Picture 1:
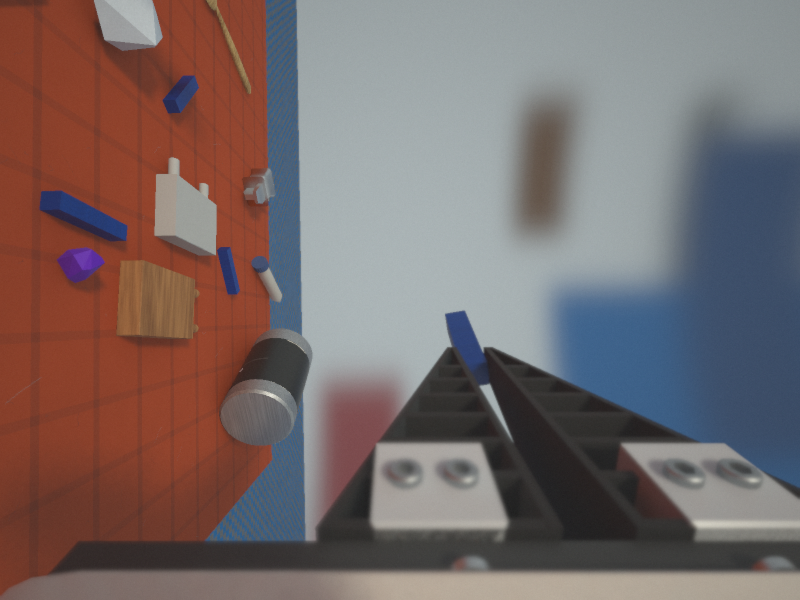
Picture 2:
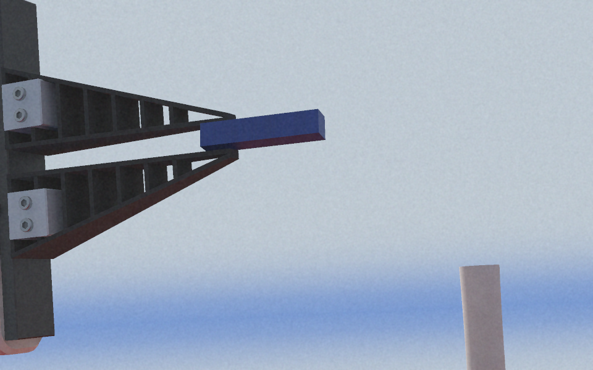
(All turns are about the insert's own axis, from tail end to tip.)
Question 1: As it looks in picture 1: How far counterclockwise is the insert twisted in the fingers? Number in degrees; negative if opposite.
10.4
